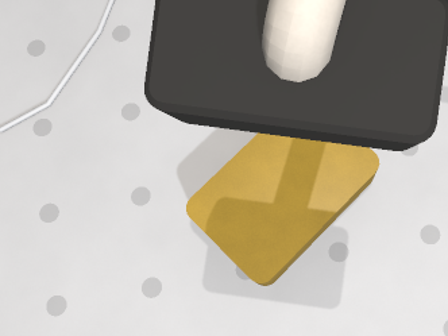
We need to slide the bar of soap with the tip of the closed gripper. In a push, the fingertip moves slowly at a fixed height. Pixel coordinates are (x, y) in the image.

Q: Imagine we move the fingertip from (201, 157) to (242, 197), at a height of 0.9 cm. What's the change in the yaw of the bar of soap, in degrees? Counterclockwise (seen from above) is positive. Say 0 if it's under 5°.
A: 22
